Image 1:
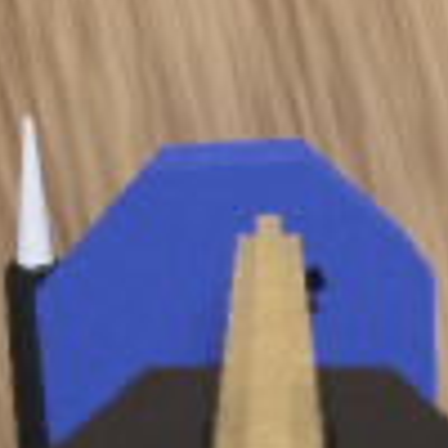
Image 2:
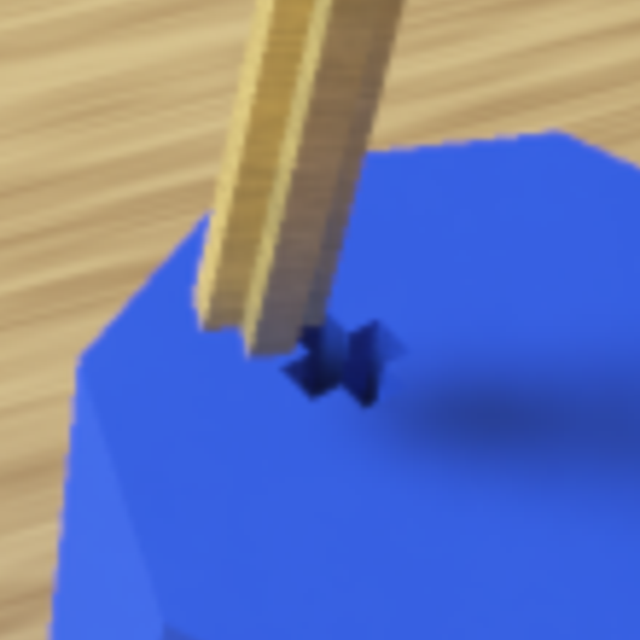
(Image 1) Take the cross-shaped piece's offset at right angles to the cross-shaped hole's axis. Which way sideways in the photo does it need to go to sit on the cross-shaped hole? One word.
right

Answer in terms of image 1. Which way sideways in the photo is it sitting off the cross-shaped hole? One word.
left

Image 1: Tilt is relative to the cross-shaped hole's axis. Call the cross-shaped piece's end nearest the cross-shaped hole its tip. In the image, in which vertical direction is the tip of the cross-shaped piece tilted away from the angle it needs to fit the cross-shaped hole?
Up

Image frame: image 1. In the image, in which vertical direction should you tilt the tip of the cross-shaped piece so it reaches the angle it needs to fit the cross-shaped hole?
Down

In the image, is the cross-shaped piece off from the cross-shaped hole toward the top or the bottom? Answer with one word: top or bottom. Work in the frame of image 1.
top

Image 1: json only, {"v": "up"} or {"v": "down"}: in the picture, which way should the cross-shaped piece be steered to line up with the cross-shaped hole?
{"v": "down"}

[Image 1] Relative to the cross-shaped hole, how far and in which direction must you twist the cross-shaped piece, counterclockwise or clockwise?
Twist it 26° counterclockwise.
